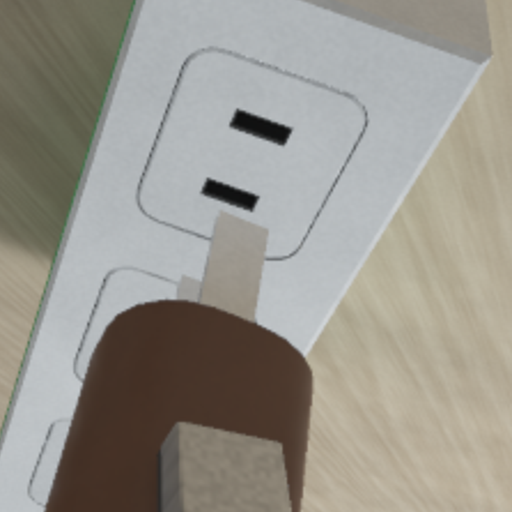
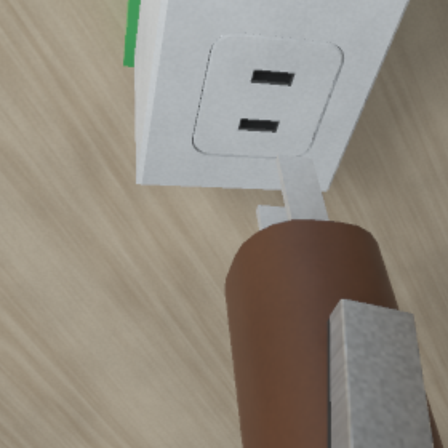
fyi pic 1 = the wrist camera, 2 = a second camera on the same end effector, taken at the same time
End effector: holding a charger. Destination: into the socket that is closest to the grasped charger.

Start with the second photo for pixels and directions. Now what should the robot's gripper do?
Tilt the charger's back end 3.4 degrees away from the camera, pivoting on its tip. Roll it 3.8 degrees counterclockwise, as seen from its back end. Move the charger 1.0 mm toward the camera. Then guide it straight in.
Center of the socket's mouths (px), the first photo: (244, 162)
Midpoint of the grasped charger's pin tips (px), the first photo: (222, 254)
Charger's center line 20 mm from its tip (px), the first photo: (196, 383)
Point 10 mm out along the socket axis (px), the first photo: (235, 207)
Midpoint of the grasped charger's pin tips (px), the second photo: (283, 183)
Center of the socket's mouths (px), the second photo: (265, 102)
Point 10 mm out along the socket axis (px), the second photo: (272, 138)
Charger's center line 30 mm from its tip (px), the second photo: (314, 328)
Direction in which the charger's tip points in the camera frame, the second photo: [-0.17, -0.69, 0.70]
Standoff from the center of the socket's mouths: 20.4 mm
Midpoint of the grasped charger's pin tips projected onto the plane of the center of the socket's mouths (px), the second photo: (267, 105)
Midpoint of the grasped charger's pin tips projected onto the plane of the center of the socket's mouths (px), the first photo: (242, 156)
